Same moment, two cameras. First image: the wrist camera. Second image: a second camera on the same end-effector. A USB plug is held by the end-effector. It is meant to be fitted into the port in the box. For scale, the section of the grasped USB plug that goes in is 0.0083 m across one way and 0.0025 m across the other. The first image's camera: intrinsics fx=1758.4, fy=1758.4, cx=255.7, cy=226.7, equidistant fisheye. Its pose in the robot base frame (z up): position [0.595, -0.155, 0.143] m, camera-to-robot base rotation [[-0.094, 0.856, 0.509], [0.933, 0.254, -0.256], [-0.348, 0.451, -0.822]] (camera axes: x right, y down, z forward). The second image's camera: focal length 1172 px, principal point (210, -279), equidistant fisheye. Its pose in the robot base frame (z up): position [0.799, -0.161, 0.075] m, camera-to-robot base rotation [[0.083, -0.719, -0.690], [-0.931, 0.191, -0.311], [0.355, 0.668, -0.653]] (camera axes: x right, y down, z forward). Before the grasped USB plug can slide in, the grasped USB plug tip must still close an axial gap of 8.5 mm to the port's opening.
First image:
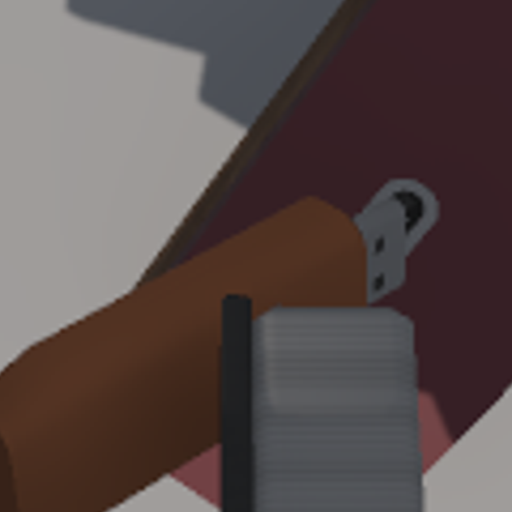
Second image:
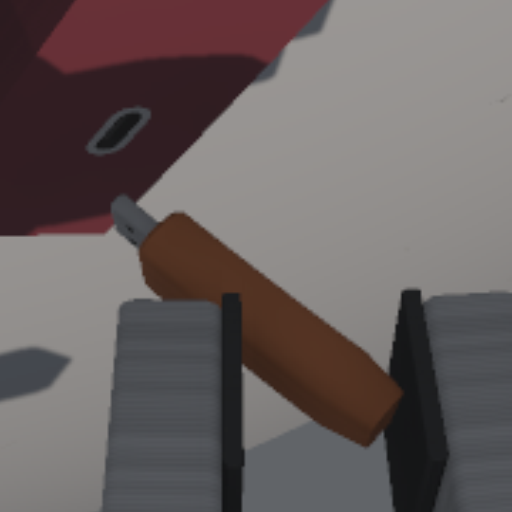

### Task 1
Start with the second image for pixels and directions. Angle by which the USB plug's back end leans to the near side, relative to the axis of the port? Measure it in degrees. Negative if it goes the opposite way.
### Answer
2.1
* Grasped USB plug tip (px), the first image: (396, 241)
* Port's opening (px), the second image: (118, 131)
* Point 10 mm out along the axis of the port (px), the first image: (360, 290)
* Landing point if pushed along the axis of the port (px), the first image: (418, 190)
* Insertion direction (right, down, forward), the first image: [0.29, -0.49, 0.82]
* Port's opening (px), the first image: (388, 229)
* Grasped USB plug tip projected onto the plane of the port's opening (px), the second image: (101, 151)
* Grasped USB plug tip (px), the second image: (119, 212)

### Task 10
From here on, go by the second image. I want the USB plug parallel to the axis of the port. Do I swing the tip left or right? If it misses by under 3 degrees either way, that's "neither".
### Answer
Right

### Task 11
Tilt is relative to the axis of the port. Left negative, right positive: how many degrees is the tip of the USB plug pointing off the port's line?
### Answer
-30.5°

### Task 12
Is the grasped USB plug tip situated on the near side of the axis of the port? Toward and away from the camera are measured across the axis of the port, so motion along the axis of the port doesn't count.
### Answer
No

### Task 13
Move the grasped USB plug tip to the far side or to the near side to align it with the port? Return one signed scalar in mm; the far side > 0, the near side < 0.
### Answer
-4
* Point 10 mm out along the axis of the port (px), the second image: (140, 204)

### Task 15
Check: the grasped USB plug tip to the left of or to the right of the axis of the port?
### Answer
Left

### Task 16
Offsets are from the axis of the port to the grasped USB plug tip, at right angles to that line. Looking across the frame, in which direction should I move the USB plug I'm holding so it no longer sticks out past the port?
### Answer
To the right.
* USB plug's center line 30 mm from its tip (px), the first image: (104, 410)

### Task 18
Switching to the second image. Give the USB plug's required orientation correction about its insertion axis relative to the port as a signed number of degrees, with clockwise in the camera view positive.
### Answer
31.0°

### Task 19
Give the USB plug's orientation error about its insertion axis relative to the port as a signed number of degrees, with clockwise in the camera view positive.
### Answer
-31.0°

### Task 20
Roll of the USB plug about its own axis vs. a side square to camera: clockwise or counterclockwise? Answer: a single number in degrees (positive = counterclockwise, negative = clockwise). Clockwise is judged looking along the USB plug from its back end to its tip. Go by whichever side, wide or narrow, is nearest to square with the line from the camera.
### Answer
-15.4
